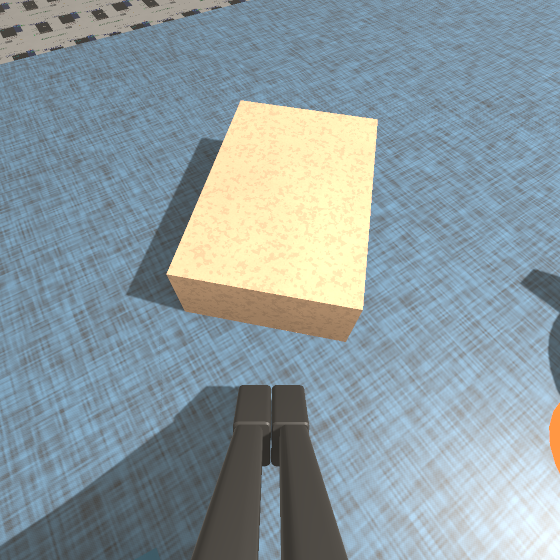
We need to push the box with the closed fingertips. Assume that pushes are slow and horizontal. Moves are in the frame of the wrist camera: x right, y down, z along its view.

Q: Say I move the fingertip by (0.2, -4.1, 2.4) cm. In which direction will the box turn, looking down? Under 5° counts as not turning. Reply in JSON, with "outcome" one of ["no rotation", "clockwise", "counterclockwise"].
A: {"outcome": "no rotation"}
